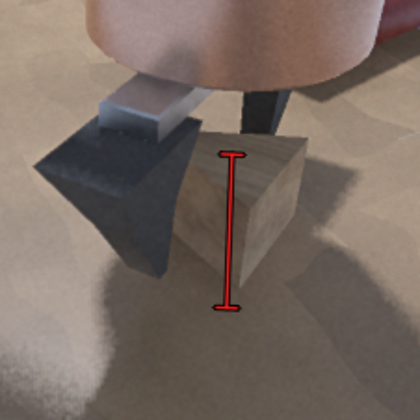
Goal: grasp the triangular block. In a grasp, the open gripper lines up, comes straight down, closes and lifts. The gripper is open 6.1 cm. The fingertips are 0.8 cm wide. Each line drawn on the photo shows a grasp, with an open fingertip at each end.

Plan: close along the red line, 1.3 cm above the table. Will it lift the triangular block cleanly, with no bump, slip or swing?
Yes.
